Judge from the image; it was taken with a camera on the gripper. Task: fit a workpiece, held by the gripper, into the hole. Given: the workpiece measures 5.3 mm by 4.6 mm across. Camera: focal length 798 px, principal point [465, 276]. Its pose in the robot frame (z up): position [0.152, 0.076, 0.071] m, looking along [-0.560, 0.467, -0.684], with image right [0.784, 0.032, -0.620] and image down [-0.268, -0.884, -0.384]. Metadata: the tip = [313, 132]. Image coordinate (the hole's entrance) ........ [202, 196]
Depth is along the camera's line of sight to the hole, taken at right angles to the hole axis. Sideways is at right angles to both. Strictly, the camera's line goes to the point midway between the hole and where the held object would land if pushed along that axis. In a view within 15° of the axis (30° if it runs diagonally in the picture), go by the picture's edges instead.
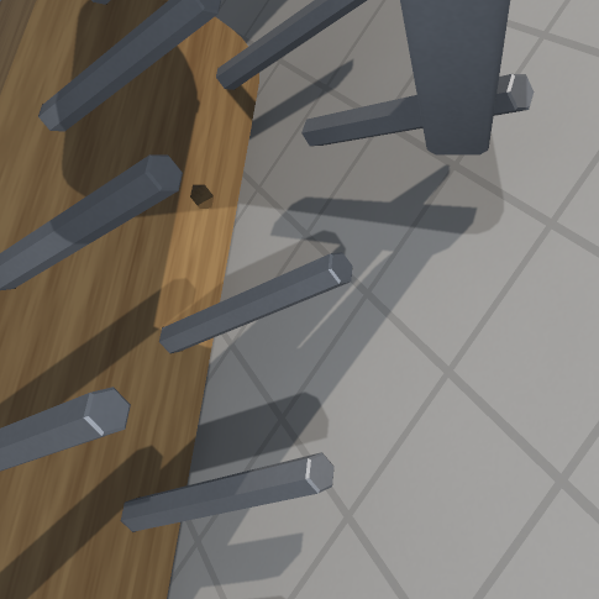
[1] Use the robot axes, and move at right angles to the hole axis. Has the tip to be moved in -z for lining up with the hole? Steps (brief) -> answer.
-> Move down in the image ≈ 0.0 mm, along [0.02, -0.61, -0.79]
Move away from the camera ≈ -1.3 mm, along [-0.02, 0.79, -0.62]
z: 0.0 × -0.79 + -1.3 × -0.62 = 0.8 mm
Answer: No
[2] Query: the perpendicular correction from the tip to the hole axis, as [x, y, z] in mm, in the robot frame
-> [0.0, -1.0, 0.8]
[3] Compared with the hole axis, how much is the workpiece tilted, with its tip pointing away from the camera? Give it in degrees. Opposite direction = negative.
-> 19
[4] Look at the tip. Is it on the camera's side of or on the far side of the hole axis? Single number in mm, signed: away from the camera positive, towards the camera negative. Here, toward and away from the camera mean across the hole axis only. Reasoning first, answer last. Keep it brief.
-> Tip at [313, 132], hole at [202, 196]
Gap along the axis ≈ 30.3 mm
Pushed straight in, it lands at [206, 194]
Its miss has a component of 4.9 px away from the camera
Scale that way ≈ 3.92 px/mm
Offset = 4.9 / 3.92 = 1.3 mm
Answer: 1.3
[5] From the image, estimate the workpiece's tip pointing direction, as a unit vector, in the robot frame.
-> [-0.94, 0.33, -0.06]
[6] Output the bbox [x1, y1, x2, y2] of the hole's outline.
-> [190, 184, 213, 208]
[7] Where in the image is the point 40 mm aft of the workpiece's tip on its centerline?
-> [477, 100]
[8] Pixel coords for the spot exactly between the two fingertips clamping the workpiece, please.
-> [458, 119]
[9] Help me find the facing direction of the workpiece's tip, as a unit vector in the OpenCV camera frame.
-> [-0.69, -0.02, 0.72]
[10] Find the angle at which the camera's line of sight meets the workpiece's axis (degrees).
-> 34°
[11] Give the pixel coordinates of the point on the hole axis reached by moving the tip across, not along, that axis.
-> [309, 135]
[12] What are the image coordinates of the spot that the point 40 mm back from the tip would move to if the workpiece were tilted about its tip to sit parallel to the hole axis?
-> [502, 24]
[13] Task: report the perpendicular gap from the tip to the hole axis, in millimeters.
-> 1.3 mm
